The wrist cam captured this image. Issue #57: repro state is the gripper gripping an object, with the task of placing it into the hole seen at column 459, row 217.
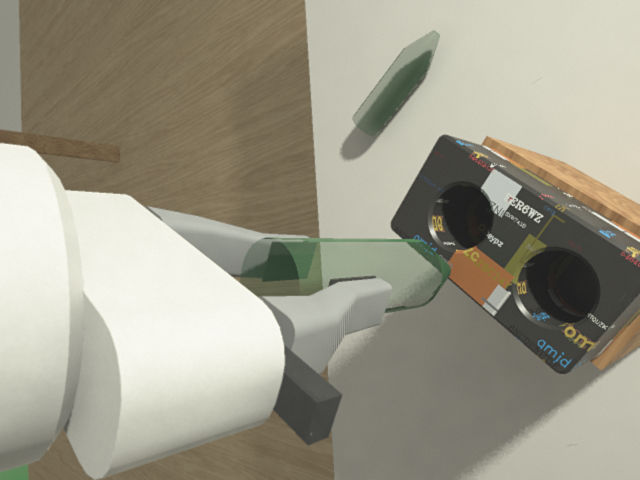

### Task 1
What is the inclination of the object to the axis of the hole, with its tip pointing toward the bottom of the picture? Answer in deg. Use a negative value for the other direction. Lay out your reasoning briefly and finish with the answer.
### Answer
Tip at x=444, y=270
50 mm back along its center line: x=366, y=276
If it were straight, that would be at x=366, y=276
The difference has a component of 0.0 px toward the top of the picture
At about 2.94 px/mm, that's 0.0 / 2.94 = 0.0 mm
Its tail end leans asin(0.0 / 50) = 0° that way
So: 0

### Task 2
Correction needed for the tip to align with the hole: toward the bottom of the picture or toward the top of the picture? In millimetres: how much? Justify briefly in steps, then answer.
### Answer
Tip at x=444, y=270, hole at x=459, y=217
Gap along the axis ≈ 2.6 mm
Pushed straight in, it lands at x=447, y=270
Its miss has a component of 53.2 px toward the bottom of the picture
Scale that way ≈ 2.42 px/mm
Offset = 53.2 / 2.42 = 22.0 mm
So: 22.0 mm up

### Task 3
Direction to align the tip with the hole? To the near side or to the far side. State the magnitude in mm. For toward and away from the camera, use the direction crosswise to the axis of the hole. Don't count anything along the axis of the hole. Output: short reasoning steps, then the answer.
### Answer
Tip at x=444, y=270, hole at x=459, y=217
Gap along the axis ≈ 2.6 mm
Pushed straight in, it lands at x=447, y=270
Its miss has a component of 12.2 px to the far side
Scale that way ≈ 2.18 px/mm
Offset = 12.2 / 2.18 = 5.6 mm
So: 5.6 mm to the near side

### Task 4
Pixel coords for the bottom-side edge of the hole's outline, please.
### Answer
x=459, y=250

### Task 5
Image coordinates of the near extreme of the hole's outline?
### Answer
x=490, y=215

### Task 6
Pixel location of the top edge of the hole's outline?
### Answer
x=458, y=184

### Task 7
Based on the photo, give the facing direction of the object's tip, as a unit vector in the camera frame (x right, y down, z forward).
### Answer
[0.71, 0.00, 0.70]

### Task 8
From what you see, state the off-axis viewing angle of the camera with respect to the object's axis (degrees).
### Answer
31

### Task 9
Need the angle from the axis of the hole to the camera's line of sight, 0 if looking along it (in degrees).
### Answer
29

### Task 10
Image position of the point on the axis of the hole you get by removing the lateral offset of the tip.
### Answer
x=455, y=217
